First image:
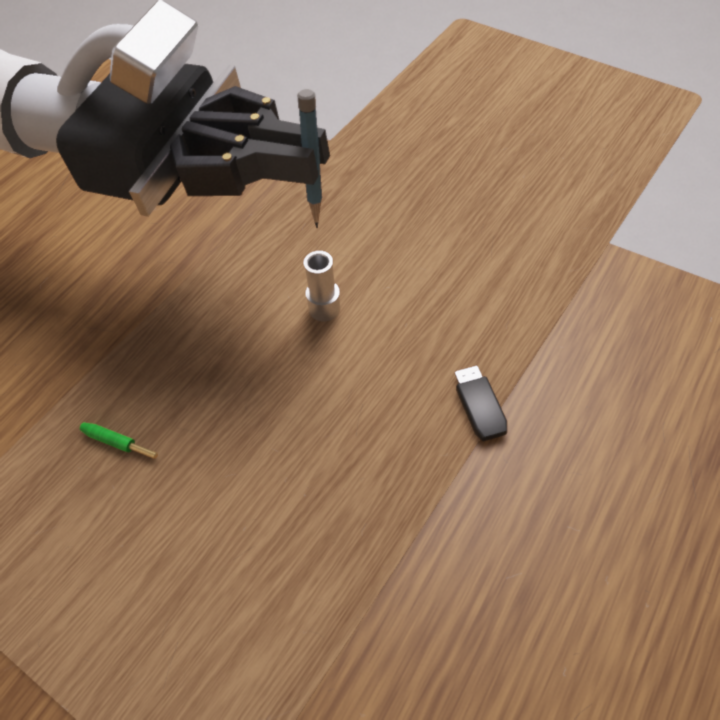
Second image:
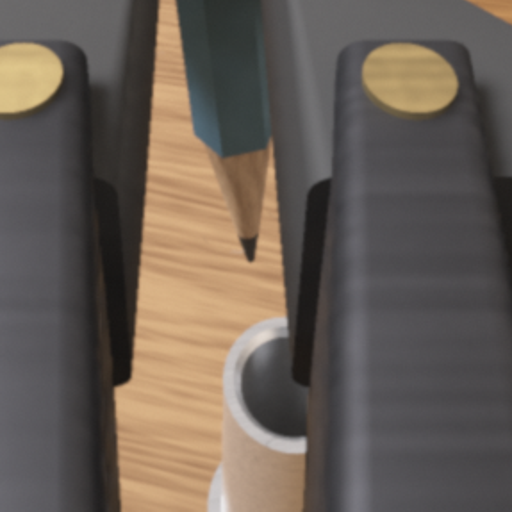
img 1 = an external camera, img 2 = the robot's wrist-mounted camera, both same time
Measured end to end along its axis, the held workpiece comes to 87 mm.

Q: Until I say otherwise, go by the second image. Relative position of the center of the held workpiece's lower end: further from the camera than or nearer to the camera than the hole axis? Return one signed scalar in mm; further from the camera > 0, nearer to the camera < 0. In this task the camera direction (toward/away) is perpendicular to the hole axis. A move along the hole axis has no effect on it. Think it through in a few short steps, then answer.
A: The second image: leading end at (250, 259), hole at (290, 380)
The first image: leading end at (316, 227), hole at (318, 261)
Let g be the gap along the axis, d the offset away from the second image's camera, and s the offset to the right in the second image
s ≈ -5.5 mm
In the second image it looks 11.3 mm out along the axis: 0.53 g + 0.85 d + 0.03 s = 11.3
In the first image it looks 19.9 mm out along the axis: 0.67 g - 0.42 d - 0.61 s = 19.9
Solving: g = 23.8 mm, d = -1.4 mm
Answer: -1.4
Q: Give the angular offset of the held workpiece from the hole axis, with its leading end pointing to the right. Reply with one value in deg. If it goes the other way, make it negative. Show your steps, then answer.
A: Leading end at (250, 259)
30 mm back along its center line: (229, 58)
If it were straight, that would be at (257, 55)
The difference has a component of 27.9 px to the left
At about 9.91 px/mm, that's 27.9 / 9.91 = 2.8 mm
Its top leans asin(2.8 / 30) = 5° that way, so its leading end points to the right
Answer: +5
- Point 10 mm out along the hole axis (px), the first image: (316, 250)
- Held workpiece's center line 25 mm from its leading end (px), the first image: (314, 193)
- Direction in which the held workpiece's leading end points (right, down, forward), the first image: [0.02, 0.63, 0.78]
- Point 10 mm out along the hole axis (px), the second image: (293, 330)
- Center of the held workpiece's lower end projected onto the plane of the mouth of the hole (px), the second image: (246, 386)
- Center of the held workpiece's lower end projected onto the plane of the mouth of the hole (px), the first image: (320, 254)
